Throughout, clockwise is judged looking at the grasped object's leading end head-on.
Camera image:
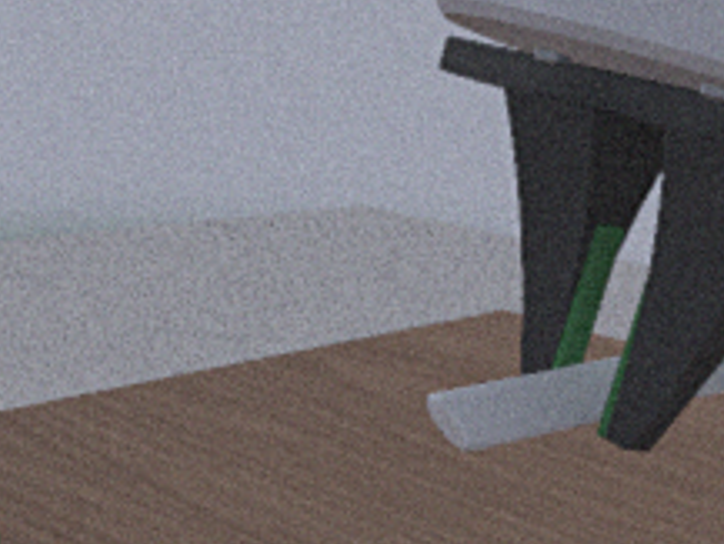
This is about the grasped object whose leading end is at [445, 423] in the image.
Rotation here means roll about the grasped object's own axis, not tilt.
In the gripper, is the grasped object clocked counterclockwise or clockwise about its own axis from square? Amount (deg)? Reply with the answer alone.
clockwise, 17°

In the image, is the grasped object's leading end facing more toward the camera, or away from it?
toward

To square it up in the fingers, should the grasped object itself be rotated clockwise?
no
